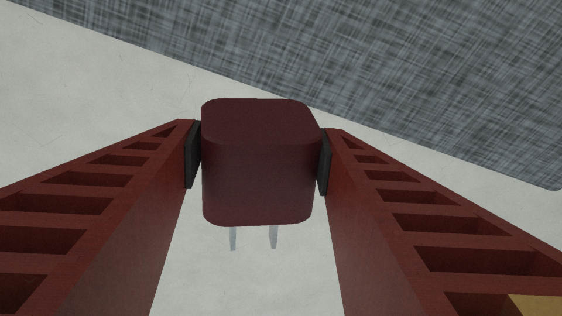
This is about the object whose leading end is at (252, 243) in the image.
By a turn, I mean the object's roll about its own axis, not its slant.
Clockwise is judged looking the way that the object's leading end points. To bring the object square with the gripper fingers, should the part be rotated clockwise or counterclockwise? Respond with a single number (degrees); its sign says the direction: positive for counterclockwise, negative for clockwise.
-8
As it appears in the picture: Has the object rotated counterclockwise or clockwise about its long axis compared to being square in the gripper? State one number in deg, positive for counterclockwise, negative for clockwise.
+8
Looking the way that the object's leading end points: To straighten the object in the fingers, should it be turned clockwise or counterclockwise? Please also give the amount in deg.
Clockwise, 8 deg
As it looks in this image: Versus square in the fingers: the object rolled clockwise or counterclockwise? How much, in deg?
Counterclockwise, 8 deg
